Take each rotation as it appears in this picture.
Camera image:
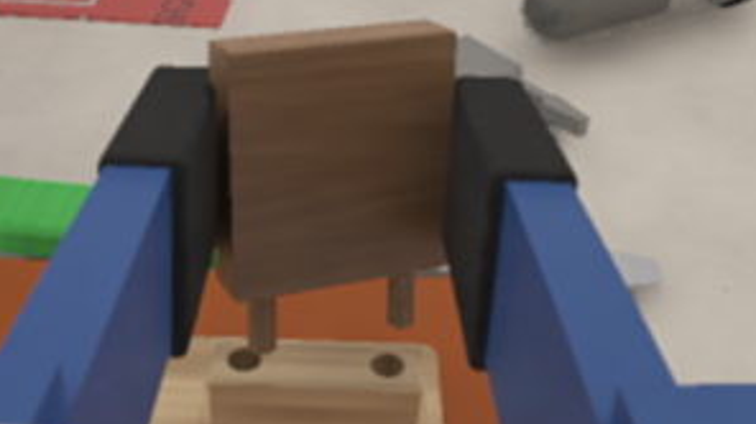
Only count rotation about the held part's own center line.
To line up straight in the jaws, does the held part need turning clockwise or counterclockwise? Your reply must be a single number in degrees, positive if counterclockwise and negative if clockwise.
-23
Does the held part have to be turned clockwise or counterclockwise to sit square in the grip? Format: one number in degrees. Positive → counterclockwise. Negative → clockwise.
-23
